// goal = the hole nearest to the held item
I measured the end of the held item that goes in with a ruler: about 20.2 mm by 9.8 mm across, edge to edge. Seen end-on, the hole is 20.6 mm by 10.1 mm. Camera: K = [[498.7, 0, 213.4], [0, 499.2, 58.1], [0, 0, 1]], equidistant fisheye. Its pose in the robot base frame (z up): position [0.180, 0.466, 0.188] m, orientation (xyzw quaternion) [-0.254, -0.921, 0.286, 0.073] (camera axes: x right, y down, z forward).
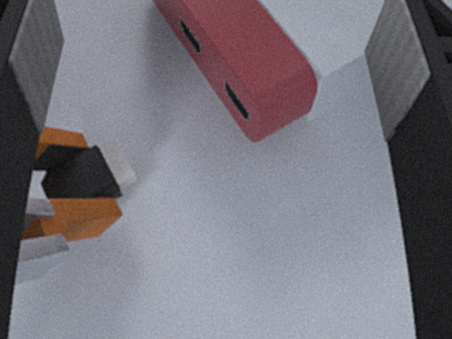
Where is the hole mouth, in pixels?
(236, 102)

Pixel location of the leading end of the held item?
(127, 160)

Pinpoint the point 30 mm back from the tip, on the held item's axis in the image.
(68, 190)

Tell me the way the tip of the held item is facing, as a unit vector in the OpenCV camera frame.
[0.86, -0.42, 0.28]

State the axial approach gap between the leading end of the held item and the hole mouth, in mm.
58.0 mm

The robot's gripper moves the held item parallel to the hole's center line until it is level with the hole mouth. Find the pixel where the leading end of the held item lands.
(237, 103)

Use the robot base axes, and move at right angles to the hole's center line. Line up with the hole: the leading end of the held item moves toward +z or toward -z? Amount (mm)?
-z, 0.4 mm

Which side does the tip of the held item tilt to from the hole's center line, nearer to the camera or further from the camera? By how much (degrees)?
0°

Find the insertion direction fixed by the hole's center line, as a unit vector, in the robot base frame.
[-1.00, 0.00, 0.00]

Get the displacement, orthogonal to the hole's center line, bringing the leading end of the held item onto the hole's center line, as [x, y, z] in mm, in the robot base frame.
[0.0, -1.0, -0.4]

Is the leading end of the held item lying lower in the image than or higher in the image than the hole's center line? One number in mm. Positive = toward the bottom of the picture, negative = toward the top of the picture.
0.8

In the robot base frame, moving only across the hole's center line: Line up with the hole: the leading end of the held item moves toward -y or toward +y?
-y

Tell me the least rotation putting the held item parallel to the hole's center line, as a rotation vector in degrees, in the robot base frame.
[0, 0, 0]

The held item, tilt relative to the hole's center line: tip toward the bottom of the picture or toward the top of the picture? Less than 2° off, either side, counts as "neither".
neither
